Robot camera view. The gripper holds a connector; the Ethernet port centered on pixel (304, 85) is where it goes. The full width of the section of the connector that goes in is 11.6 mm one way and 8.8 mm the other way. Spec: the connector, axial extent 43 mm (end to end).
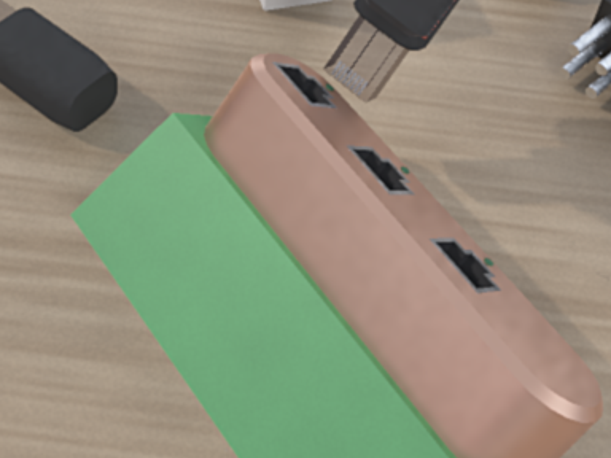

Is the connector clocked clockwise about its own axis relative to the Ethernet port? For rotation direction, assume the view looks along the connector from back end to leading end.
no
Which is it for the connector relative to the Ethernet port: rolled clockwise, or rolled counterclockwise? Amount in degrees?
counterclockwise, 20 degrees
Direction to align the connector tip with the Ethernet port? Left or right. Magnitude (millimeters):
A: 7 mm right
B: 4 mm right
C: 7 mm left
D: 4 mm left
C
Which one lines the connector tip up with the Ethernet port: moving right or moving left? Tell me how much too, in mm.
left, 7 mm
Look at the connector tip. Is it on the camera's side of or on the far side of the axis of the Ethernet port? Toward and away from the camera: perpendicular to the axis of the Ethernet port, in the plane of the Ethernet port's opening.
far side
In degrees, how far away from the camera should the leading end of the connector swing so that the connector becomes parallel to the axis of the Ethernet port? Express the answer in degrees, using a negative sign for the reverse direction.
+2
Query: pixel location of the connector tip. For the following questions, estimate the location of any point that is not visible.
(348, 84)
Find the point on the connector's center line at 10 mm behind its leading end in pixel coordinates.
(375, 46)
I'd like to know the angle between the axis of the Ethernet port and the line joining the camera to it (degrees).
69 degrees
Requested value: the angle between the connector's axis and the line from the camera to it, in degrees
72 degrees
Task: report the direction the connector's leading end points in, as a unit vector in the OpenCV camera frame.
[-0.52, 0.76, 0.40]
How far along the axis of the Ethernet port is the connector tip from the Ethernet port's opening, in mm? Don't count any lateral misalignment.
2 mm
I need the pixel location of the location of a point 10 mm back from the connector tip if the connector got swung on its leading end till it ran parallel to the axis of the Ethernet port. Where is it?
(375, 47)
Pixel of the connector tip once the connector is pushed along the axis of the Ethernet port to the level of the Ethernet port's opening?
(343, 92)
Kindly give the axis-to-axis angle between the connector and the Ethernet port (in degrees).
2 degrees
